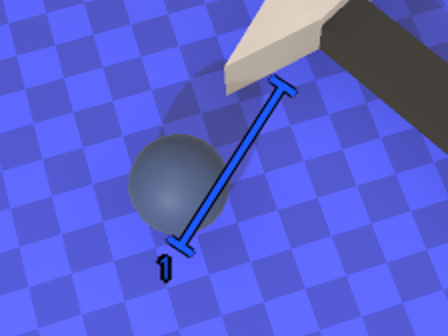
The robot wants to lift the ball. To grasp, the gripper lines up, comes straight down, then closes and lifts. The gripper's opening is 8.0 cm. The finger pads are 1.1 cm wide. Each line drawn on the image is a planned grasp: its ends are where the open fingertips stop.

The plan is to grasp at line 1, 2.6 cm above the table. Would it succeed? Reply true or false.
false
